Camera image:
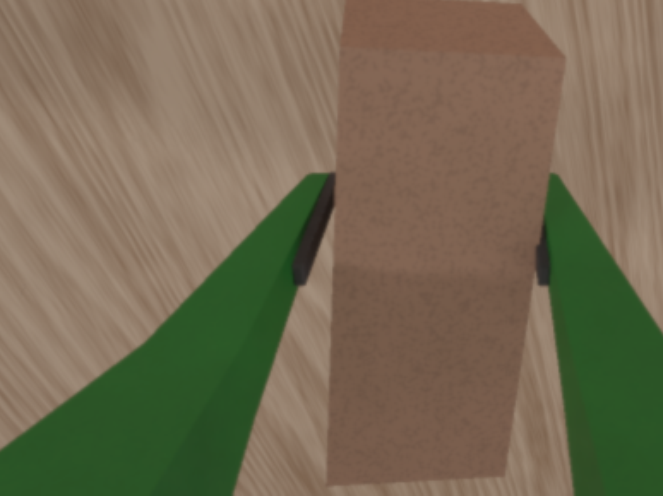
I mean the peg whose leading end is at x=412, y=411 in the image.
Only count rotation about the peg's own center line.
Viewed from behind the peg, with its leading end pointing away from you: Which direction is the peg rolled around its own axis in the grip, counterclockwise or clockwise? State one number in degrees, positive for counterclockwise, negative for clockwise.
8
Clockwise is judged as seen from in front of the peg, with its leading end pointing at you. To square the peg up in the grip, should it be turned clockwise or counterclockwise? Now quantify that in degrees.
8° counterclockwise
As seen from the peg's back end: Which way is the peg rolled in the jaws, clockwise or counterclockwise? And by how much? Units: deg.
8° counterclockwise
